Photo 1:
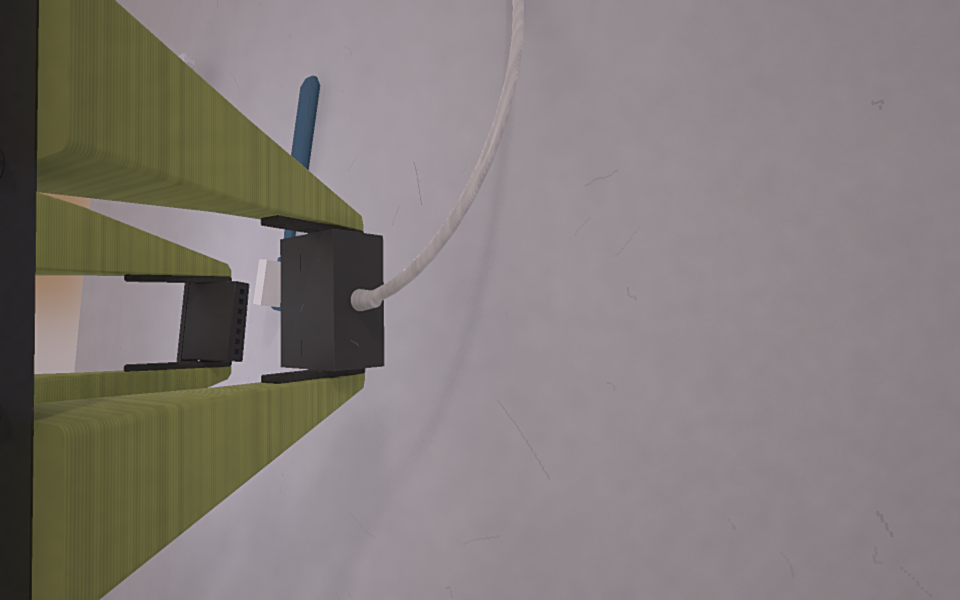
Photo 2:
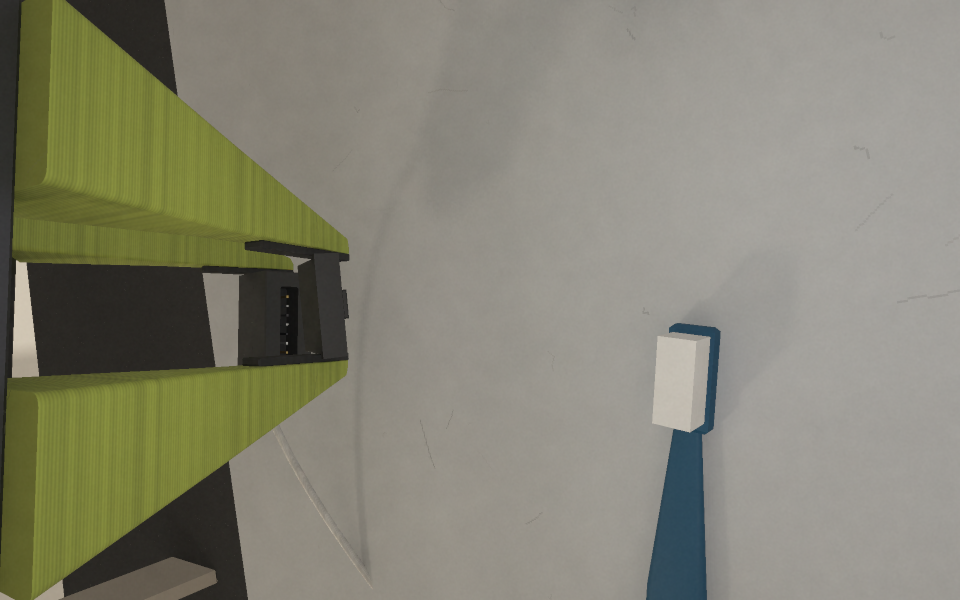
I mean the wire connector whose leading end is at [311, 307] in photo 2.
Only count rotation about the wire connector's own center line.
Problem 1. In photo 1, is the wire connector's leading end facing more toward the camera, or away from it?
Toward
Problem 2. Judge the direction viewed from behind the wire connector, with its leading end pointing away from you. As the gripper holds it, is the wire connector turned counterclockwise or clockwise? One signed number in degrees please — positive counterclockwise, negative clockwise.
+6
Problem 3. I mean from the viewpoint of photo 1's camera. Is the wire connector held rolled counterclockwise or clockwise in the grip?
Clockwise
